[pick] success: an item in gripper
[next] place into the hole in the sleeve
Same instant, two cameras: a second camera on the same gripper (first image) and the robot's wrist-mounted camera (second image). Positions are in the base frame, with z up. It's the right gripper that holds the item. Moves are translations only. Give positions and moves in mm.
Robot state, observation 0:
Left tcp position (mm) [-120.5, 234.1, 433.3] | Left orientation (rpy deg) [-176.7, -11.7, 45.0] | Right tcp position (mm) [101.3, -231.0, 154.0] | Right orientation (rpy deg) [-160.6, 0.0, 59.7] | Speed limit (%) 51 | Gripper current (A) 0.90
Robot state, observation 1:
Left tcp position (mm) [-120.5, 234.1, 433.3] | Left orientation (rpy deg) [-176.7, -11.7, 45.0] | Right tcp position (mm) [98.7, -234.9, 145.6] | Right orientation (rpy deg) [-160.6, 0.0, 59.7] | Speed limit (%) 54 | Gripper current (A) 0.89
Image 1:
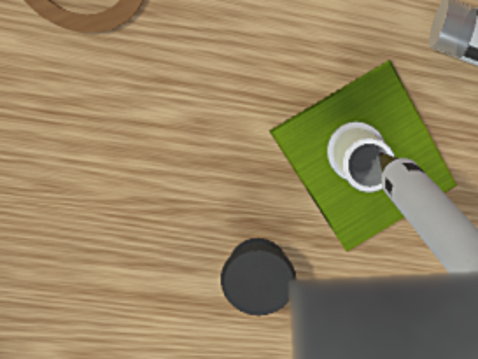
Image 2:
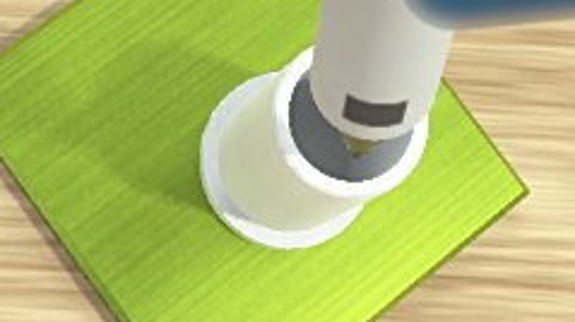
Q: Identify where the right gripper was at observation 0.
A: [101.3, -231.0, 154.0]

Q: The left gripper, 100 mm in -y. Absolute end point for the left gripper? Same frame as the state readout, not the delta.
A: [-120.5, 134.1, 433.3]
